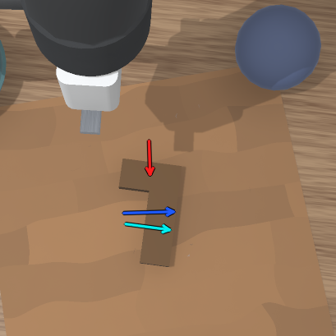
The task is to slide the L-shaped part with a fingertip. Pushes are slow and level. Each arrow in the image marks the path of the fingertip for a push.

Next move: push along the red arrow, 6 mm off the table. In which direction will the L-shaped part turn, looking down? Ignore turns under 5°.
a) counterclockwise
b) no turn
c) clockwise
b

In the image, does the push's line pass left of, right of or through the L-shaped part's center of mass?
Through it

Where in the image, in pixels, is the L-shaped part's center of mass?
[154, 205]

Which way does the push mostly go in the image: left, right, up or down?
down

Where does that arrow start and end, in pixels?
From [149, 140] to [150, 174]
